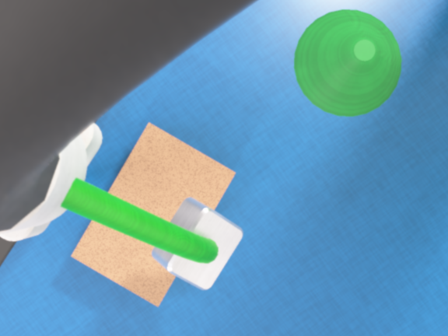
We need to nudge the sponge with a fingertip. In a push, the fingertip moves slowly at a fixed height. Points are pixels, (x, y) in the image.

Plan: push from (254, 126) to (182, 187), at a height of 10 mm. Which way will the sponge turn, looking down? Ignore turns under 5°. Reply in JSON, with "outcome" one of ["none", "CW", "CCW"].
{"outcome": "none"}
